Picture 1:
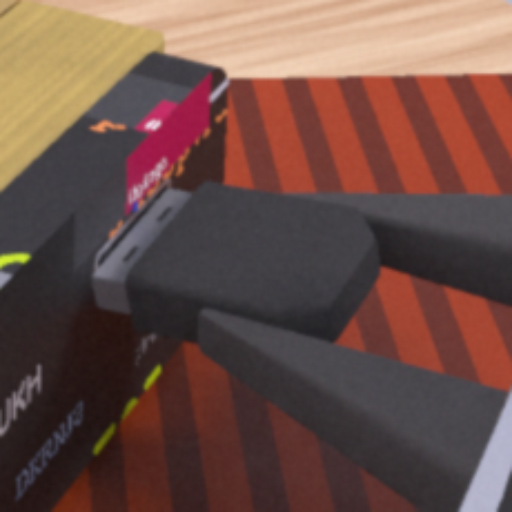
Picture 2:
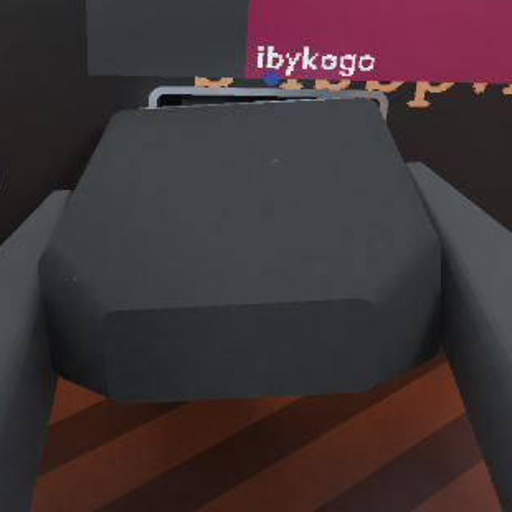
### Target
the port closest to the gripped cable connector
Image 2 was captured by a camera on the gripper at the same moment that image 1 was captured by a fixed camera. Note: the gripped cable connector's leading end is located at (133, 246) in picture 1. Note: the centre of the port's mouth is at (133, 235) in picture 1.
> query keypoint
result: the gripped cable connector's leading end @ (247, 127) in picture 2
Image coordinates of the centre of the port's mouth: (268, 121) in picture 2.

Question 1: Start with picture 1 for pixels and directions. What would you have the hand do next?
Swing the gripped cable connector's back end 5° down in the image and 8° away from the camera, pivoting on its tip. Turn it 6° clockwise, as seen from its back end. Shift the gripped cable connector 2.0 mm up in the image and 2.3 mm away from the camera. Then slide it straight in.
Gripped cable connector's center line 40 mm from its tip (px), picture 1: (319, 283)
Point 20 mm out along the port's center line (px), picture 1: (226, 262)
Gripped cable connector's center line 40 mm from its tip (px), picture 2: (242, 297)
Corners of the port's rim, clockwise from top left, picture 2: (157, 93), (380, 98), (374, 147), (156, 144)
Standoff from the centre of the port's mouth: 1.4 mm
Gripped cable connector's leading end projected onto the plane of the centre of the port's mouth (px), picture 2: (246, 122)
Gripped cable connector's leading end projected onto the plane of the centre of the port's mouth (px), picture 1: (126, 244)
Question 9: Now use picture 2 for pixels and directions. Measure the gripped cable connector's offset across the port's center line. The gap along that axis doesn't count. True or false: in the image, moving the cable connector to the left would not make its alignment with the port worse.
False
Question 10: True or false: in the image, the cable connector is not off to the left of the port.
False
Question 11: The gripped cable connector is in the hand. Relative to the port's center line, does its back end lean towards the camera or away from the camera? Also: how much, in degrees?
Towards, 9°
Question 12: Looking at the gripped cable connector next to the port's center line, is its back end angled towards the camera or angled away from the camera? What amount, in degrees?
Towards, 9°
